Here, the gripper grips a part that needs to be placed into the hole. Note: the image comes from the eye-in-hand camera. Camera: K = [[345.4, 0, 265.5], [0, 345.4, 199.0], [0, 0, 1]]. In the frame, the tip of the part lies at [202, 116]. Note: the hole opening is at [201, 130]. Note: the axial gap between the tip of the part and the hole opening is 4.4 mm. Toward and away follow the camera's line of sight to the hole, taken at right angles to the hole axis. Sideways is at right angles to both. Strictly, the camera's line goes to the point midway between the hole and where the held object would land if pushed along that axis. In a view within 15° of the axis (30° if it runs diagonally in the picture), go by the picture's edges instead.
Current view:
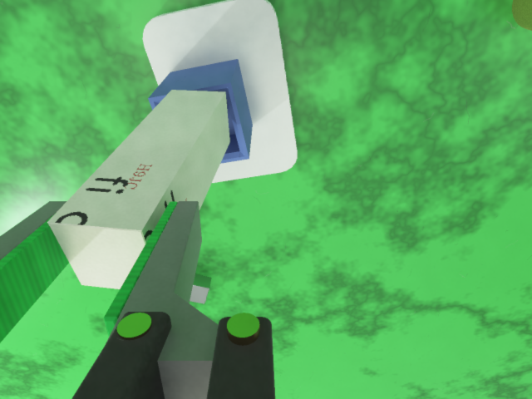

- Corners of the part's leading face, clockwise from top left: [171, 89], [225, 91], [230, 141], [181, 138]
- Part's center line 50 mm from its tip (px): [157, 184]
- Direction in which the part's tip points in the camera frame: [0.14, -0.62, 0.78]
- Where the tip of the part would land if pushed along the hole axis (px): [203, 112]
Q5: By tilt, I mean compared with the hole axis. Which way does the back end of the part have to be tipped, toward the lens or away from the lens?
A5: Toward the lens
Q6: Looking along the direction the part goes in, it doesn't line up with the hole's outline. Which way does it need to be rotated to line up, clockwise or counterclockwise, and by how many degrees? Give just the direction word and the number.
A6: counterclockwise 10
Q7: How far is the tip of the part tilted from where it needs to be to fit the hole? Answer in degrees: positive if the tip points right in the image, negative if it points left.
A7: +5°
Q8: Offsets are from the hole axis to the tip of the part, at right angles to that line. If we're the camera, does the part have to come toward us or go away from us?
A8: away from us
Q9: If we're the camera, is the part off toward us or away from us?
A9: toward us
